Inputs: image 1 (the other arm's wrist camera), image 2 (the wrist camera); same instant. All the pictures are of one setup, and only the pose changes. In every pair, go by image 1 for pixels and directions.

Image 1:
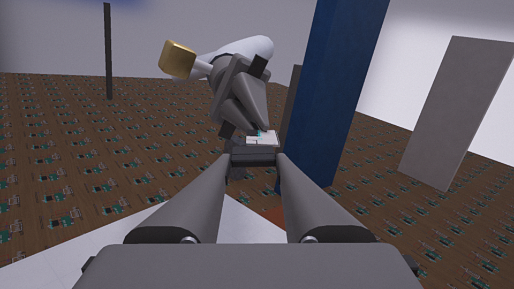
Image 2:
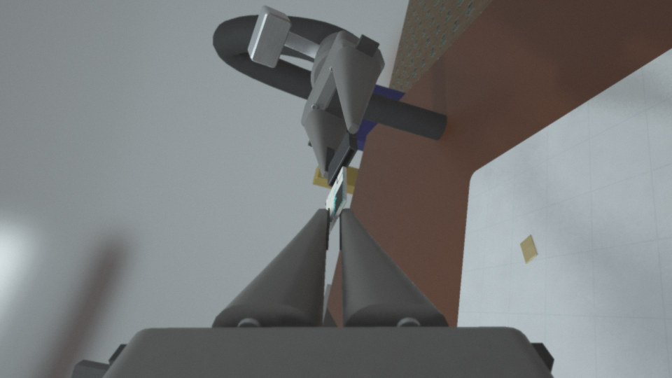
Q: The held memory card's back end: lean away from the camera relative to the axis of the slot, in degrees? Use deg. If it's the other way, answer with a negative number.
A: -0.5
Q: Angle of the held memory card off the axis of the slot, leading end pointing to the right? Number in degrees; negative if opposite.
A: -0.3
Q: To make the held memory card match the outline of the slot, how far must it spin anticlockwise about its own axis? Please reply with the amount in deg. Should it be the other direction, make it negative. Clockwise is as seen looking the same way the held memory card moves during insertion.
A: -3.5

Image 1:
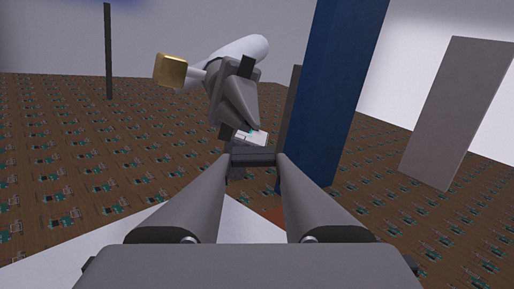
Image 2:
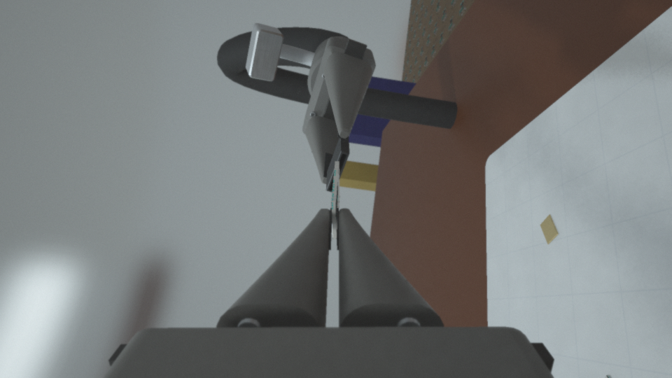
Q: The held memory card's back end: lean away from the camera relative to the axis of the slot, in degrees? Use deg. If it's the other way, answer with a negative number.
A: -0.1
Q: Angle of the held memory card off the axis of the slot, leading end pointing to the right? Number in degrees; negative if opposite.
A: -8.0
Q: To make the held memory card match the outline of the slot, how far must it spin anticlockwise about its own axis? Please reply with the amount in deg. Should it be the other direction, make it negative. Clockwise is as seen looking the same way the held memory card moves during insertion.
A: -19.1

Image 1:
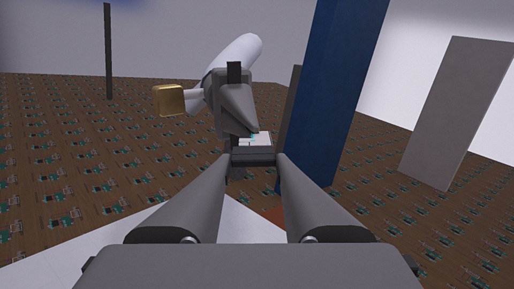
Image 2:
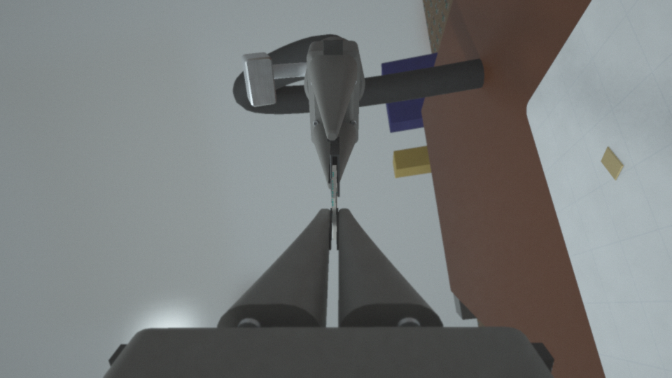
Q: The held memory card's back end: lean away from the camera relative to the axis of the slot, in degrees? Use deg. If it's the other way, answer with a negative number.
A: 0.0
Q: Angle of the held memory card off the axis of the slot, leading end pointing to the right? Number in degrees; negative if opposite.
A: 0.0
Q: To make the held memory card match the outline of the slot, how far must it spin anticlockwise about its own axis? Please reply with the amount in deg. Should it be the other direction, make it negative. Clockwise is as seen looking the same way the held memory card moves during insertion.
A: -0.7
